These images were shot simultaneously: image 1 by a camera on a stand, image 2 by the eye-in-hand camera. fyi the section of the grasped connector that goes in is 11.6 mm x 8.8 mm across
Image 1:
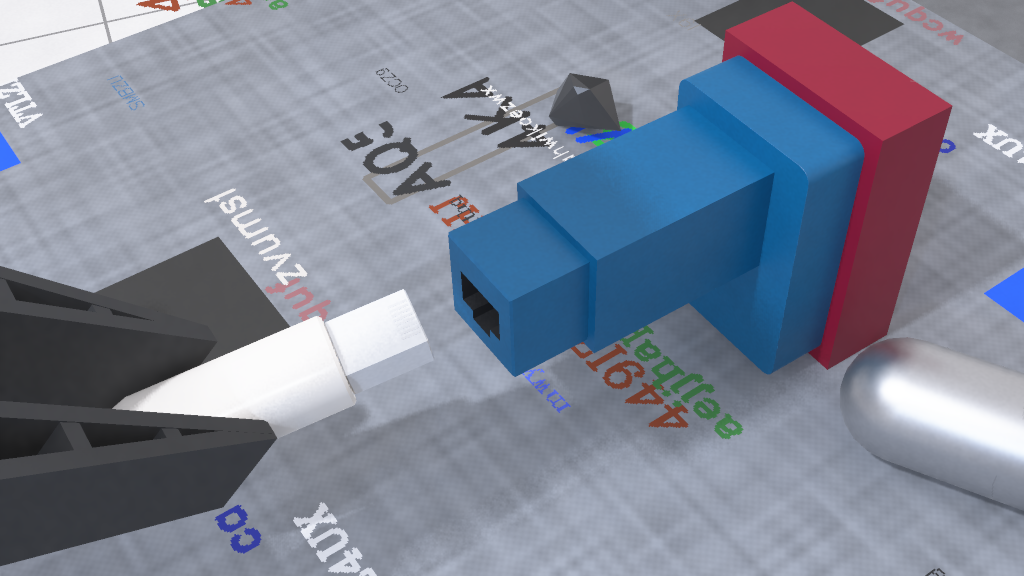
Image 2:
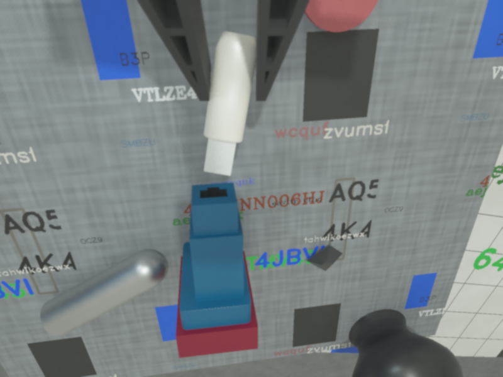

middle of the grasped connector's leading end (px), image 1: [419, 324]
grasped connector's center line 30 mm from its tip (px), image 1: [256, 394]
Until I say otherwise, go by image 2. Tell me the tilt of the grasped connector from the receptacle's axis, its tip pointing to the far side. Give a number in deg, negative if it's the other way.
-9.9
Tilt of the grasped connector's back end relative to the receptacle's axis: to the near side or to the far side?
far side
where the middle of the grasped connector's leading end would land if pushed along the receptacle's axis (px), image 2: [218, 193]
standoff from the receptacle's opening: 10.8 mm
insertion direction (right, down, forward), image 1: [0.83, -0.41, 0.37]
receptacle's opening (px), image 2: [213, 193]
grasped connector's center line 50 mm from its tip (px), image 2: [236, 51]
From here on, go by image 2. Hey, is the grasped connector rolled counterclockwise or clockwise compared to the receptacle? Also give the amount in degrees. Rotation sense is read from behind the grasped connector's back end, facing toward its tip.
clockwise, 7.5°
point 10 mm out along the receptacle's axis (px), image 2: [212, 173]
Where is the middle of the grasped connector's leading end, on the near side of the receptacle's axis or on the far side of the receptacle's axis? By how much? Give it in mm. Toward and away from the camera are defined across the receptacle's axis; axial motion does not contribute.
far side, 0.1 mm
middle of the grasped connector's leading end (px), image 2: [217, 171]
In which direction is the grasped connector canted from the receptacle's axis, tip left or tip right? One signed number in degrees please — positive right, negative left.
-11.5
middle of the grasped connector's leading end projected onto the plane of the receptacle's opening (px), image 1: [473, 298]
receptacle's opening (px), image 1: [480, 305]
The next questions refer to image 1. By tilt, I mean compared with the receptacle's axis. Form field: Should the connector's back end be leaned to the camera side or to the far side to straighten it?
The back end should be leaned 14.8° to the camera side.
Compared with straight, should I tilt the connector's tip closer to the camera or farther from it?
Farther from the camera.
